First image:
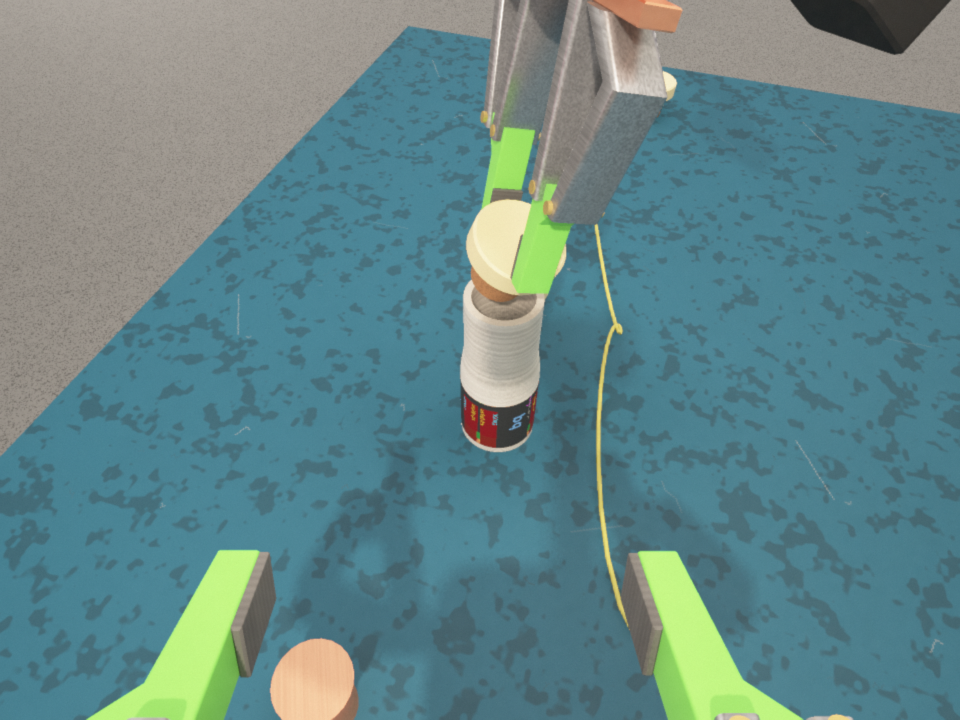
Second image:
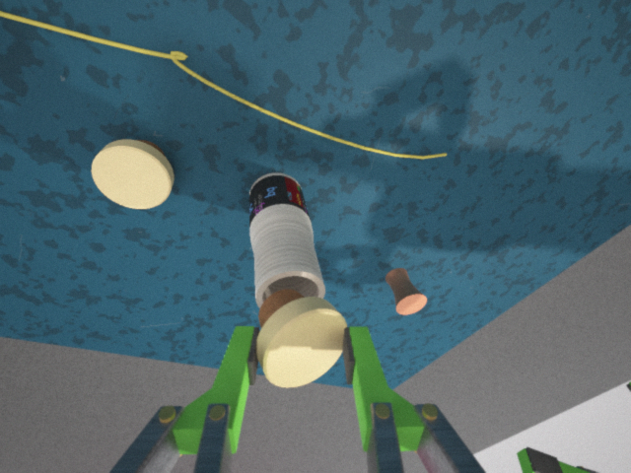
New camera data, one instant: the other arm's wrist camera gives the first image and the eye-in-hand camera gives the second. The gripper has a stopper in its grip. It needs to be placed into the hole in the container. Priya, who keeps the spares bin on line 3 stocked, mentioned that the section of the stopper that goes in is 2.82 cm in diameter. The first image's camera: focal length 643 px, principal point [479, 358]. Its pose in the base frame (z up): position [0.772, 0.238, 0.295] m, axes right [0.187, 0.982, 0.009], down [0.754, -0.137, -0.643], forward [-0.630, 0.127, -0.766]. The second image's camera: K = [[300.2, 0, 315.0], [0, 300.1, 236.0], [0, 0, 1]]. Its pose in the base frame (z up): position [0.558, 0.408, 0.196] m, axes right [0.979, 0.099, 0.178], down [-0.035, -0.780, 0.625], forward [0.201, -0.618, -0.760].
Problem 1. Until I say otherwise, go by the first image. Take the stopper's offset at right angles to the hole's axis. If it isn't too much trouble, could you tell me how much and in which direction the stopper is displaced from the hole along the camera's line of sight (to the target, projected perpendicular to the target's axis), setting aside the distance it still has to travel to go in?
4.7 mm away from the camera
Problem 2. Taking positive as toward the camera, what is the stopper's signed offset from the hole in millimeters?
-4.7 mm
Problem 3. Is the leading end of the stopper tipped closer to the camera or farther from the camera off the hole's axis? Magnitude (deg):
14° farther
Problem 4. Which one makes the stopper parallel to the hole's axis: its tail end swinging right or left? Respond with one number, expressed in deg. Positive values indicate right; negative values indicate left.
-18
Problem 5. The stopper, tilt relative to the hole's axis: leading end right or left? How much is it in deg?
18° left
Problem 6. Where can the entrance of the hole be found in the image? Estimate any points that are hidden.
[503, 296]
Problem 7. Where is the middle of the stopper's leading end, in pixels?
[496, 277]
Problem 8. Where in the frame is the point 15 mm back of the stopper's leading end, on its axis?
[508, 259]
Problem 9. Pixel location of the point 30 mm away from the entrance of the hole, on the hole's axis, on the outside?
[506, 243]
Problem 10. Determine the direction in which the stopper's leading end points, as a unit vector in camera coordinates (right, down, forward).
[-0.31, 0.41, 0.86]
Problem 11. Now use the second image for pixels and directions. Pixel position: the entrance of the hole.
[291, 295]
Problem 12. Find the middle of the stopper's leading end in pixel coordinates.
[281, 310]
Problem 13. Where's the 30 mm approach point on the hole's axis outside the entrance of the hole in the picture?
[299, 349]
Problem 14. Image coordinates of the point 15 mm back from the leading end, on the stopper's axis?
[294, 328]
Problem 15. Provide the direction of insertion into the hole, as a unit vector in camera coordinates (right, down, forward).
[-0.18, -0.62, 0.76]
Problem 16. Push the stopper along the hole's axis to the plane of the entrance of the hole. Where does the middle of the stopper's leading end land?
[280, 299]
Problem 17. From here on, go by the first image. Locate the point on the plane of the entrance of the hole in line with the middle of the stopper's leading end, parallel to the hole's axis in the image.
[496, 288]
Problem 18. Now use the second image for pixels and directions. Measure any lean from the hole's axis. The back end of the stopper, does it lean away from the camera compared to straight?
No
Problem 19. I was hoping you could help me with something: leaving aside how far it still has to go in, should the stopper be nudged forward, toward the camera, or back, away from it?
forward
